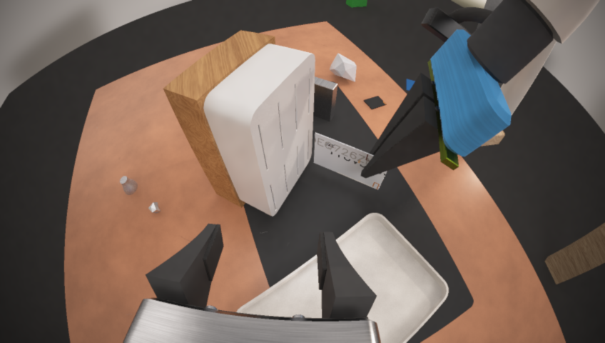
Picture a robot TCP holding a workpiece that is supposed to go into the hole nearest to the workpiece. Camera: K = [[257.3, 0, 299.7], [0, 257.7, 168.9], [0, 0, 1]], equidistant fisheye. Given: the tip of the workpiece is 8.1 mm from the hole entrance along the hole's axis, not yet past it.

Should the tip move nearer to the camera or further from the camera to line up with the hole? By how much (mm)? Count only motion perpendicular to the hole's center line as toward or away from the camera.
Hard to tell from this view: probably between 5.0 mm nearer and 12.0 mm further. A closer look or another angle would help.
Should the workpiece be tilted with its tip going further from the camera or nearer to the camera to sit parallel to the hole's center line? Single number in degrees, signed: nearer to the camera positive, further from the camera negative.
0
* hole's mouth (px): (308, 146)
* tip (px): (314, 148)
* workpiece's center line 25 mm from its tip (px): (334, 156)
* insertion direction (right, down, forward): [-0.88, -0.38, 0.27]
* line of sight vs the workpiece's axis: 75 deg
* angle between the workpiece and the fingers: 69 deg
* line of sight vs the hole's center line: 74 deg
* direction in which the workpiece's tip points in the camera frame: [-0.88, -0.38, 0.27]
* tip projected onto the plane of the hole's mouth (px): (308, 146)
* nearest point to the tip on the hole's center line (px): (314, 148)
